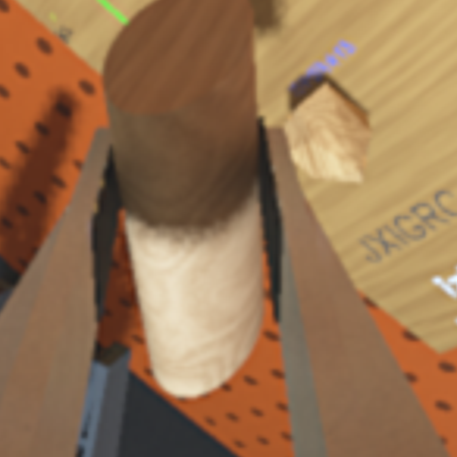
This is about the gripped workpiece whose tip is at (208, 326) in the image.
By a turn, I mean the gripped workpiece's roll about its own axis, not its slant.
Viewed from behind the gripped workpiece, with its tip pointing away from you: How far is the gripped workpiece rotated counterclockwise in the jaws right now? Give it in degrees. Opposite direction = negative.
-21
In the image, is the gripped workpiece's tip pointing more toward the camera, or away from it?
away
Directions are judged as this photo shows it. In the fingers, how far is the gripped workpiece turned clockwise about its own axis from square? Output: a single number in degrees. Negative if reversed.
+21
